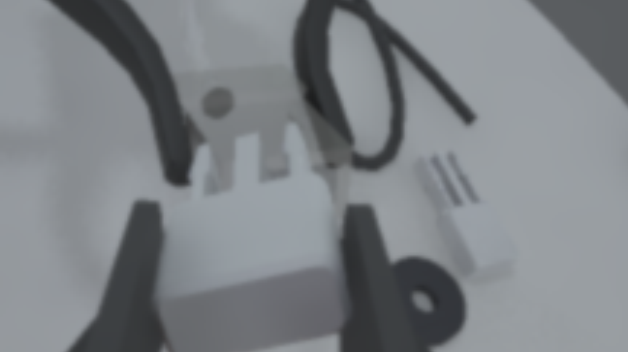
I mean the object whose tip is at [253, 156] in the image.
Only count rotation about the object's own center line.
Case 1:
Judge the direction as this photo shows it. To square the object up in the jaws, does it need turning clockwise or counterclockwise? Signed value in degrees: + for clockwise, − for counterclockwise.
15

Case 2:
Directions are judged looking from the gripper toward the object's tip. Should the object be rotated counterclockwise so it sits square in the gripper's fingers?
no

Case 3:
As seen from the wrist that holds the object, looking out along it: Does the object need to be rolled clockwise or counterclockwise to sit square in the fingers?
clockwise

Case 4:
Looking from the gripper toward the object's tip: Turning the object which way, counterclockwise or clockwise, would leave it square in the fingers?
clockwise
